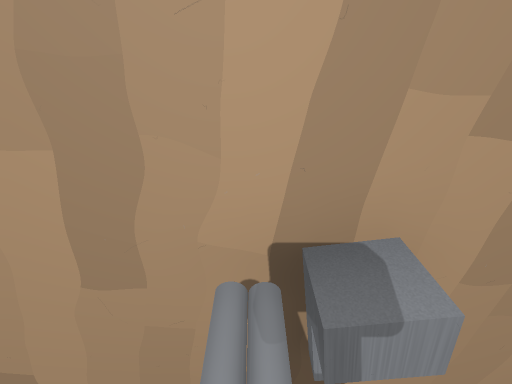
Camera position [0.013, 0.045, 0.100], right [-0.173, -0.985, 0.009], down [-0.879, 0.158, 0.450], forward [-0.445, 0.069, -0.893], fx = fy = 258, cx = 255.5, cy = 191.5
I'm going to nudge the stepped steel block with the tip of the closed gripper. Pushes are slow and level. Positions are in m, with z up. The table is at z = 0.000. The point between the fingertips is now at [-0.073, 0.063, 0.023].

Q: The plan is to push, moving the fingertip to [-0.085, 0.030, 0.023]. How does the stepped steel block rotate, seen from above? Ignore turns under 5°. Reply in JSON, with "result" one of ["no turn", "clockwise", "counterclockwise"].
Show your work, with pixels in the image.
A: The push goes from [248, 295] to [329, 305].
In the image, it goes mostly right.
The center of mass is at [359, 317]. Projected to the push's height, it's at [364, 329].
The push's line passes above the center of mass.
Pushing right, above the center of mass, turns it clockwise.
Answer: {"result": "clockwise"}

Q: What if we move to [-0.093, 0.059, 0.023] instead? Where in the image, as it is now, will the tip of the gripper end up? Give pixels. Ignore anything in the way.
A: [263, 324]

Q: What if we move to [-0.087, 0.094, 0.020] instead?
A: [188, 319]
